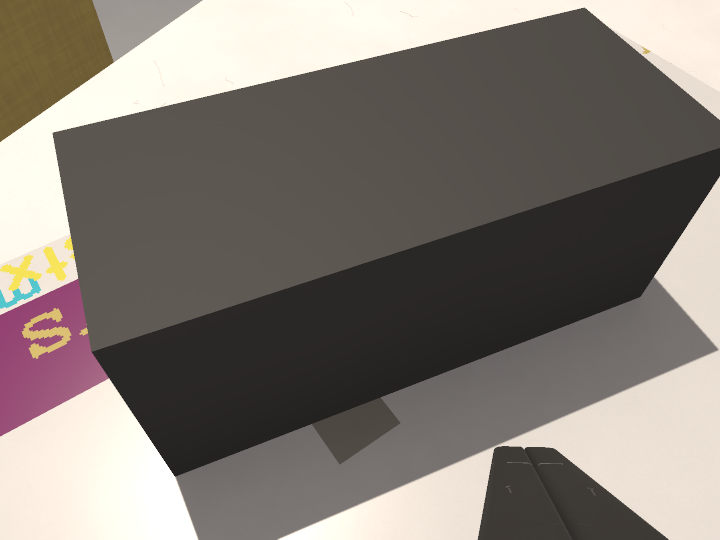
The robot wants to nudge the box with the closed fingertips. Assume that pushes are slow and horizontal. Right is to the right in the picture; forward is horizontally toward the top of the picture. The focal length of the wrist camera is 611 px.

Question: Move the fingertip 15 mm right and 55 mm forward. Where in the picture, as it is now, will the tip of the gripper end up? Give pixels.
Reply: (545, 261)

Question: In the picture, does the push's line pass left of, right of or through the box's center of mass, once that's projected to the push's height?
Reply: Right of it

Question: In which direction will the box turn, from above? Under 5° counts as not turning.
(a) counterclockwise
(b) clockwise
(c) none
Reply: a

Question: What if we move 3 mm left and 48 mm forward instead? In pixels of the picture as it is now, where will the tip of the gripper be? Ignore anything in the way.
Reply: (483, 283)
